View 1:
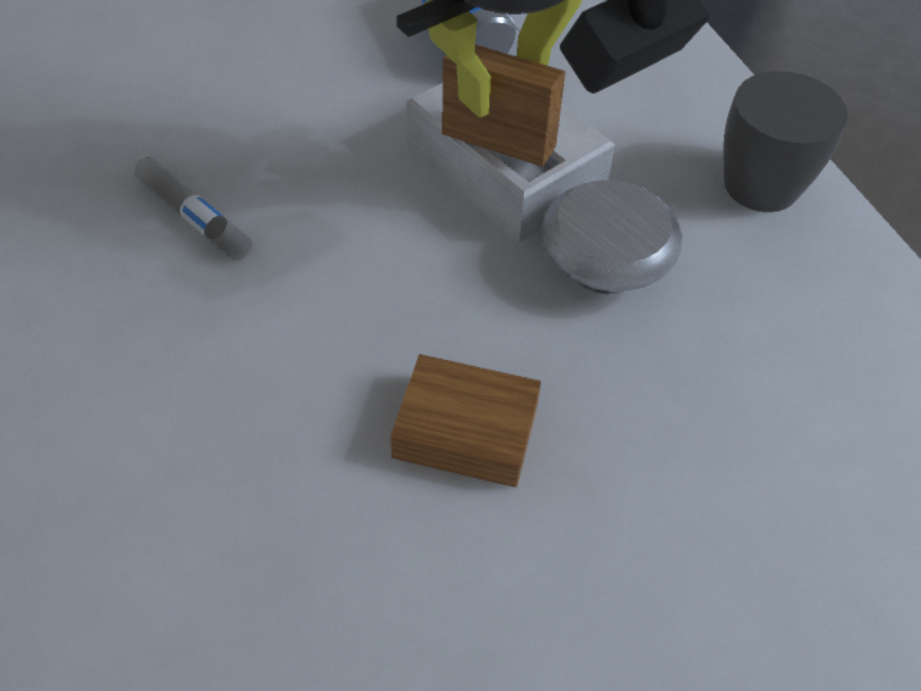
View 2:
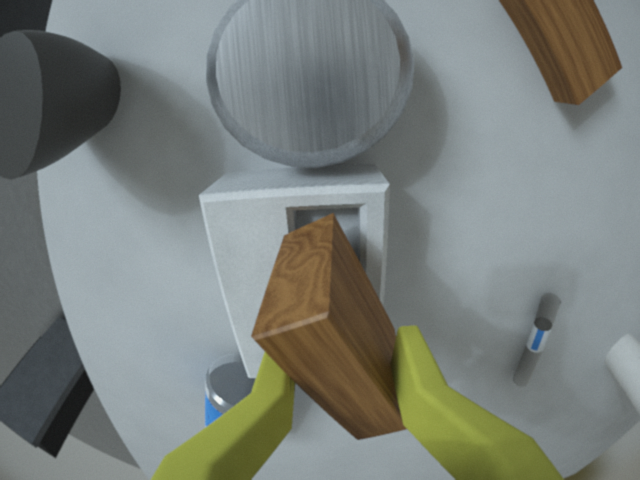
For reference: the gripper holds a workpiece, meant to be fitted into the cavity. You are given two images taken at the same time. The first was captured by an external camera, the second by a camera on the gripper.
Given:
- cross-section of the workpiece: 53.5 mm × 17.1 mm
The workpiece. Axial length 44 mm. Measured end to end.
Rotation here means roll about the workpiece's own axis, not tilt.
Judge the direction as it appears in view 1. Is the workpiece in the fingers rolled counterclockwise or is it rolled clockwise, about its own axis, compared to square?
Counterclockwise

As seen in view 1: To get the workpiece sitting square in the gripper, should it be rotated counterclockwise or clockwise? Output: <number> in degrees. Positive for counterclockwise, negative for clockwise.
-27.7

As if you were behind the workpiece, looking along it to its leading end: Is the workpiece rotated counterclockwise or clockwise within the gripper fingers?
Counterclockwise

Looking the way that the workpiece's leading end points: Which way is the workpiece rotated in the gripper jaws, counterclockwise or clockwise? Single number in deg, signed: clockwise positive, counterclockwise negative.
-27.7
